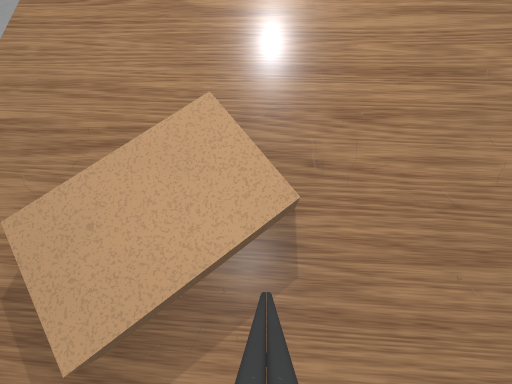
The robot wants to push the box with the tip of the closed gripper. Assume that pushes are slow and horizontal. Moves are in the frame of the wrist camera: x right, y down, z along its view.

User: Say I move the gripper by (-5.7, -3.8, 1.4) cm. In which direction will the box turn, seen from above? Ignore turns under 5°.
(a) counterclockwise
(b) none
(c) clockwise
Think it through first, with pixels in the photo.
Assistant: The push goes from (266, 294) to (184, 231).
In the photo, it goes mostly left.
The center of mass is at (158, 214). Projected to the push's height, it's at (162, 216).
The push's line passes through the center of mass.
Pushing left, through the center of mass, slides it with almost no turn.
Answer: b

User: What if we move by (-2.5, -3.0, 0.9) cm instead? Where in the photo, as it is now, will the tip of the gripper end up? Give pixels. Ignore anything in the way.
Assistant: (228, 244)
